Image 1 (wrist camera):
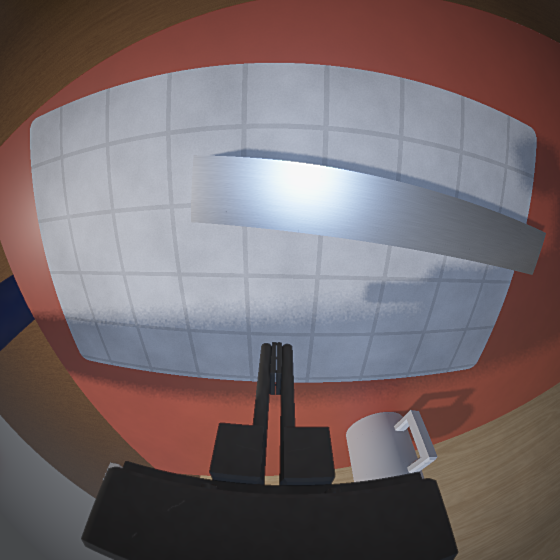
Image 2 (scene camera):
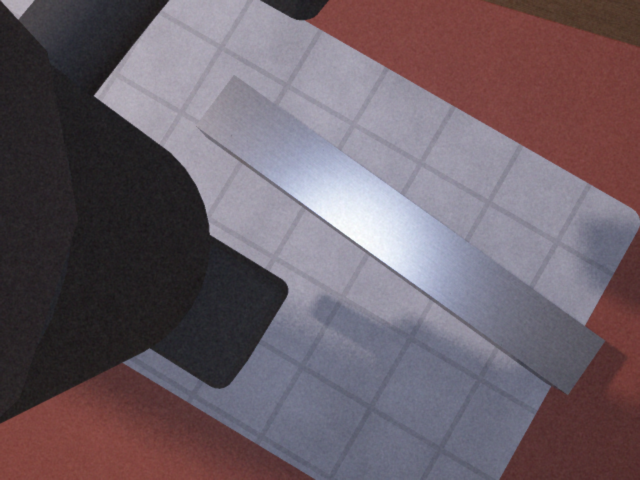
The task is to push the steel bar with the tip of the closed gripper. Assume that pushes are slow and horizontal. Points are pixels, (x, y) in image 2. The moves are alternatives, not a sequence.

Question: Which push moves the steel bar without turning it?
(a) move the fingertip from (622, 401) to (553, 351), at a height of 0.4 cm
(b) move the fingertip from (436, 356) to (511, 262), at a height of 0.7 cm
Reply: (a)

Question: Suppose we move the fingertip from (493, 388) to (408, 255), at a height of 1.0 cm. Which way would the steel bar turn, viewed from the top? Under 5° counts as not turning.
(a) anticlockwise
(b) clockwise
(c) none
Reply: a

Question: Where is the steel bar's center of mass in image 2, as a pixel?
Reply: (394, 233)

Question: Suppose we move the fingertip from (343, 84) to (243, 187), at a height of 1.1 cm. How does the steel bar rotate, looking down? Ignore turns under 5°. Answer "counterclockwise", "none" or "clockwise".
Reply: counterclockwise

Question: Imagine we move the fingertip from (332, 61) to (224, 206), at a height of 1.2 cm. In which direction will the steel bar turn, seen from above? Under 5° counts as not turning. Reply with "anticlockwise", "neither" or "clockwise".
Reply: anticlockwise

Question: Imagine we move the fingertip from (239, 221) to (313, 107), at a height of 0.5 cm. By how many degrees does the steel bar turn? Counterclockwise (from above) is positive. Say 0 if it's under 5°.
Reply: -23

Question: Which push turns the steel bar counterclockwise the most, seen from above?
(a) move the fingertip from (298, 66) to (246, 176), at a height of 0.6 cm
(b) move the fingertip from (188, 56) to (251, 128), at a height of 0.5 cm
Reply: (a)

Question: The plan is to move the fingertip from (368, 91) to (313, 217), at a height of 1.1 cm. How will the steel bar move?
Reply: It slides, and turns counterclockwise by about 20° (seen from above).
